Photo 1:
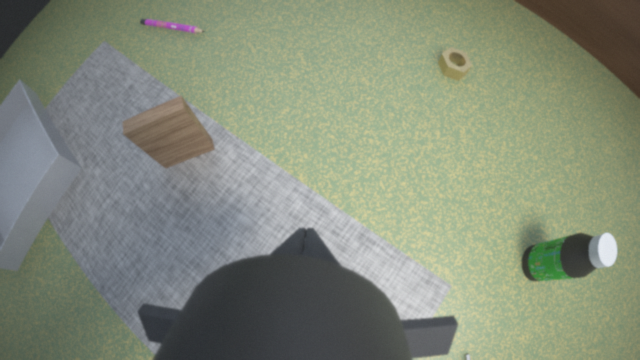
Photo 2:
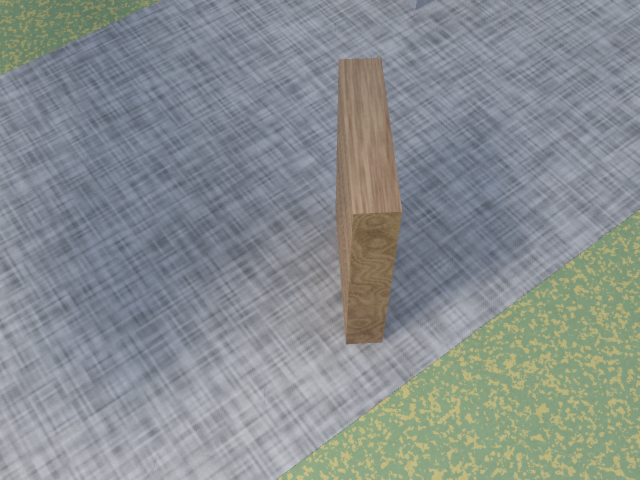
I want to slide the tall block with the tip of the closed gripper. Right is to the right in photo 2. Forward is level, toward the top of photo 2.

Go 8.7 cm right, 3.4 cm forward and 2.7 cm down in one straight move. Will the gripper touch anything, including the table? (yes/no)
no
